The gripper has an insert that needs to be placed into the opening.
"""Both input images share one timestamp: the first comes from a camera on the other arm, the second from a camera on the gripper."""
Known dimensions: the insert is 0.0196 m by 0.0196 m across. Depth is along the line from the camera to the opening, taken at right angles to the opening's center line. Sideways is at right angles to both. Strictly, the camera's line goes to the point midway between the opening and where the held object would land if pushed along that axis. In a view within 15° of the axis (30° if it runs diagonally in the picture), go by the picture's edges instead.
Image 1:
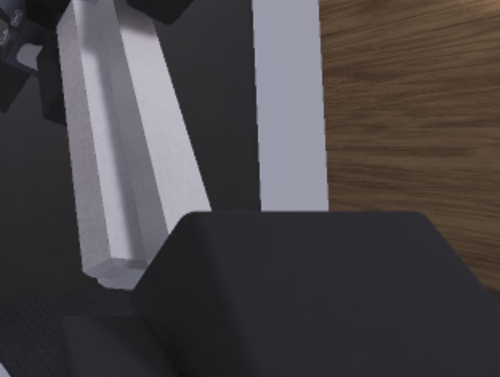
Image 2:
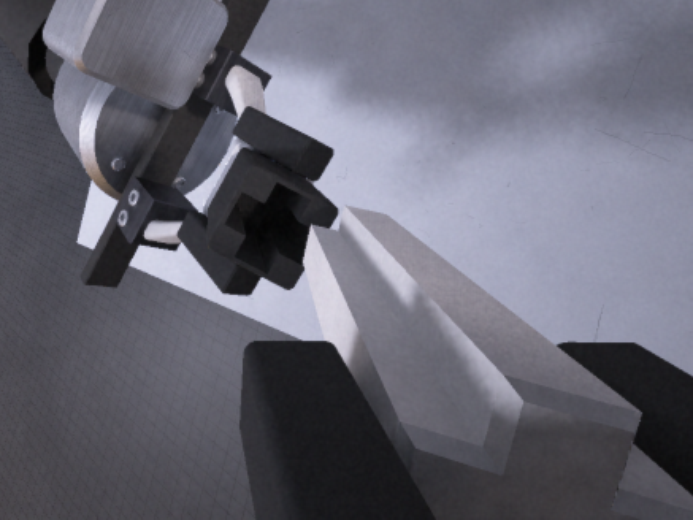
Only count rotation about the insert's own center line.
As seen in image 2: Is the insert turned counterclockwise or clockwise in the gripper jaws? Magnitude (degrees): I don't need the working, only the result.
9° clockwise

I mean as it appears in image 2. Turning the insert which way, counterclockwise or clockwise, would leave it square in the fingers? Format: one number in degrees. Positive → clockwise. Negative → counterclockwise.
-9

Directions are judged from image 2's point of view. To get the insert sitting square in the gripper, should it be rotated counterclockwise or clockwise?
counterclockwise
